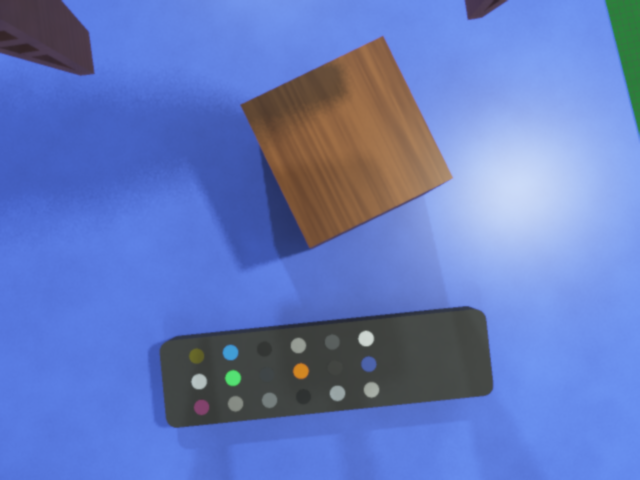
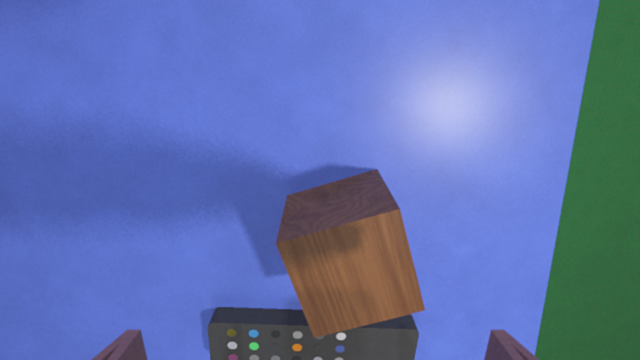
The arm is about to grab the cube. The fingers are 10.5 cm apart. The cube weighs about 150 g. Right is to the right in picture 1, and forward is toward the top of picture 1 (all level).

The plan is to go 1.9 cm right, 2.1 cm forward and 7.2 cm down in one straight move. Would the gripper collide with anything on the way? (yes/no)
no
